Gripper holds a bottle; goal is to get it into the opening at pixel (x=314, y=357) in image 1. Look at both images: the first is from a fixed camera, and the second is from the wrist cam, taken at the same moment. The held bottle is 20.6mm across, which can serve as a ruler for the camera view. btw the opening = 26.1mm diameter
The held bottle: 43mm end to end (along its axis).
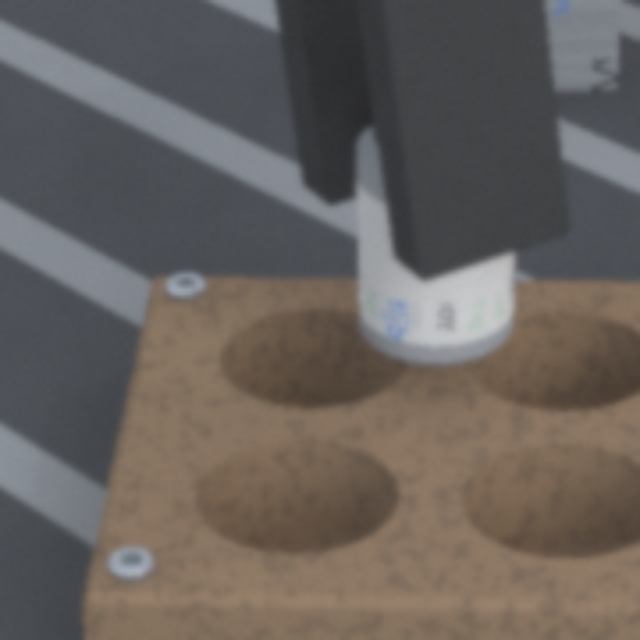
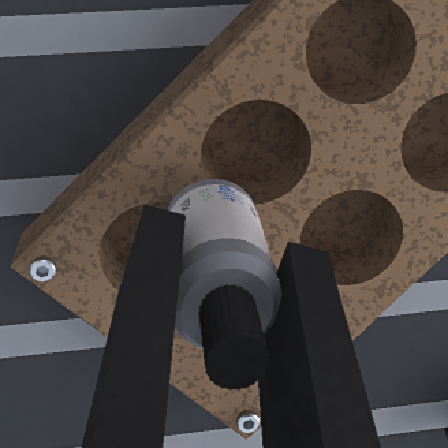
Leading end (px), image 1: [436, 335]
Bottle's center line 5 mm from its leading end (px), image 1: [436, 304]
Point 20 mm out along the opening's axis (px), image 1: [310, 230]
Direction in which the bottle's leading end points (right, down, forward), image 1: [0.04, 0.86, 0.50]
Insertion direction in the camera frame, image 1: [0.04, 0.86, 0.50]
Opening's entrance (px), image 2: [155, 252]
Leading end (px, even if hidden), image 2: [210, 216]
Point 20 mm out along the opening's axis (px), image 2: [156, 311]
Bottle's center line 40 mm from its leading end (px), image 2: [234, 348]
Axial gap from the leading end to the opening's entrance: 4.3 mm
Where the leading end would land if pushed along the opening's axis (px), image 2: [208, 206]
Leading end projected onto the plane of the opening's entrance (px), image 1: [436, 362]
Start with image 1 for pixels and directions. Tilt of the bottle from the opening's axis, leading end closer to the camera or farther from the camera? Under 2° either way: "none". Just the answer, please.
none
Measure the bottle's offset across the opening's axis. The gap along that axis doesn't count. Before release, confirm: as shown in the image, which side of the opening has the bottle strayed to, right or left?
Right
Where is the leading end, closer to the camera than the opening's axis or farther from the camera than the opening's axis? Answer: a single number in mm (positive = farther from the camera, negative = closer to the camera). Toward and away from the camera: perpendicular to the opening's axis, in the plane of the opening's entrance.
-2.0
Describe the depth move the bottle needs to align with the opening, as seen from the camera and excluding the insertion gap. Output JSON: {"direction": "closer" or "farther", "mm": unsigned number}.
{"direction": "farther", "mm": 2.0}
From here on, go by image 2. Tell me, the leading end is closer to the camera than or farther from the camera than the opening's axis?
Closer
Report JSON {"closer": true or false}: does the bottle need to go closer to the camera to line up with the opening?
{"closer": false}
